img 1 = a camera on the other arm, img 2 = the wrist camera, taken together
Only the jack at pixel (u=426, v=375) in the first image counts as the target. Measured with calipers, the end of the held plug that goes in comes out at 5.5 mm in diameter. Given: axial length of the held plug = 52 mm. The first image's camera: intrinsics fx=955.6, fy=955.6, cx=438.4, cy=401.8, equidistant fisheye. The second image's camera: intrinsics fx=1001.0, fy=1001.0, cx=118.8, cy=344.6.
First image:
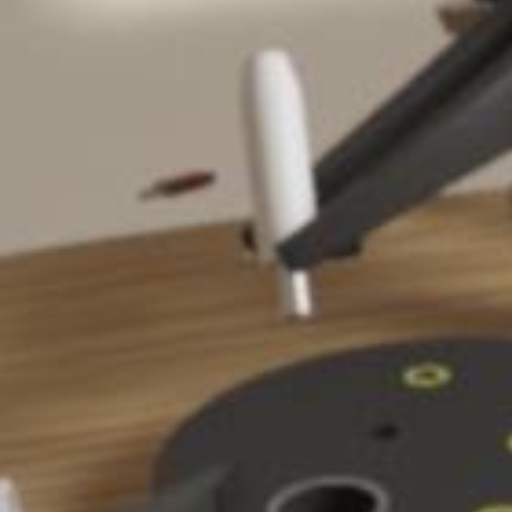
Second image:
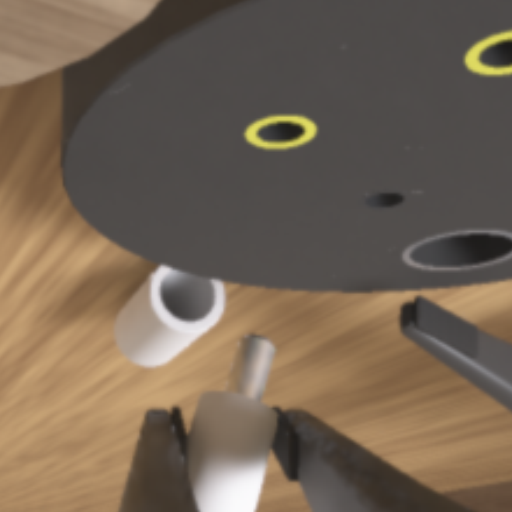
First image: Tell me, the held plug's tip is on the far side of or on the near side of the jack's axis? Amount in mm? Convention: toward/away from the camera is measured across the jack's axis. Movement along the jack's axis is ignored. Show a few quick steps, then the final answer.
The first image: tip at (298, 318), jack at (426, 375)
The second image: tip at (258, 340), jack at (280, 132)
Let g be the gap along the axis, d the offset away from the first image's camera, and s the offset to the right in the first image
s ≈ -24.7 mm
In the first image it looks 12.7 mm out along the axis: 0.93 g + 0.37 d + 0.02 s = 12.7
In the second image it looks -4.6 mm across the axis (right is positive): -0.79 d + 0.61 s = -4.6
Solving: g = 19.5 mm, d = -13.2 mm
So: near side, 13.2 mm
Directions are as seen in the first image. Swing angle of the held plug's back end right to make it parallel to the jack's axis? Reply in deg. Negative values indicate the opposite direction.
+3
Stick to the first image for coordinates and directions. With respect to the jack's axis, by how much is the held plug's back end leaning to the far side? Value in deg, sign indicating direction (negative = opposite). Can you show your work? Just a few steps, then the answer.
If it were straight, the held plug would be seen about 73° from end-on
It's seen about 91° from end-on
Its back end leans 91 - 73 = 18° to the far side, so its tip points to the near side
So: +18
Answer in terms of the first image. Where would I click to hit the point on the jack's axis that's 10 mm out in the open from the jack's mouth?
(423, 331)
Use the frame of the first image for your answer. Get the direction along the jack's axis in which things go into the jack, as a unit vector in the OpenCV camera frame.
[0.06, 0.92, 0.39]
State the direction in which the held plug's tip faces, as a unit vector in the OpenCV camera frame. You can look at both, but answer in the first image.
[0.14, 0.99, 0.09]
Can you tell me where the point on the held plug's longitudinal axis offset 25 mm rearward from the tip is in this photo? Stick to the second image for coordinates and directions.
(212, 499)
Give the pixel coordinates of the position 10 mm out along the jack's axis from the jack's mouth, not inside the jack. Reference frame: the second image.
(283, 206)
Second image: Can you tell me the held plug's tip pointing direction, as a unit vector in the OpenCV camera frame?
[0.30, -0.89, 0.34]
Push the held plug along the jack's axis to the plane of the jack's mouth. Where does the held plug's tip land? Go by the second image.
(253, 216)
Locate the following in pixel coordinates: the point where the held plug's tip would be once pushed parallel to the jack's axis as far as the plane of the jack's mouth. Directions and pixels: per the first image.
(309, 411)
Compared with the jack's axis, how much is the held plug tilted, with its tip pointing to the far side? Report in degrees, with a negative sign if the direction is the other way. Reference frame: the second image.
+9
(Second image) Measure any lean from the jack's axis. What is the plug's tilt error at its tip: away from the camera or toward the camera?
The tip is off by 9° away from the camera.
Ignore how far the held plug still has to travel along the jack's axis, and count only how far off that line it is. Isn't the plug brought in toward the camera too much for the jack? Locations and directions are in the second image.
No
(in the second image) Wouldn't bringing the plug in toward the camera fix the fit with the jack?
Yes
